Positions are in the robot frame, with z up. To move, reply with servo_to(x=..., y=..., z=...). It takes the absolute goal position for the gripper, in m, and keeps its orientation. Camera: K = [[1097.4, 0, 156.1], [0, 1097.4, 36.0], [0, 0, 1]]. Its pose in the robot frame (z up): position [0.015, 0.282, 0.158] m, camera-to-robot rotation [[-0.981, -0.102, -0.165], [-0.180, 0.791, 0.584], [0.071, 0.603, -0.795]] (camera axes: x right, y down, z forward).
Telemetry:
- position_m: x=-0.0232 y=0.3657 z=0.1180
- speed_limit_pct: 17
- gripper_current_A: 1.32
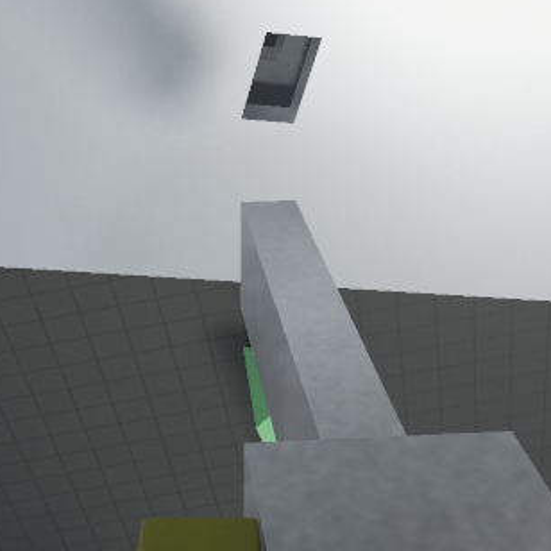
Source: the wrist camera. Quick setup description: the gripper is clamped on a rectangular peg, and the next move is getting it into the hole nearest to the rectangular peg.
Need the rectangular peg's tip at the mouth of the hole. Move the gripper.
servo_to(x=-0.0257, y=0.3530, z=0.0944)
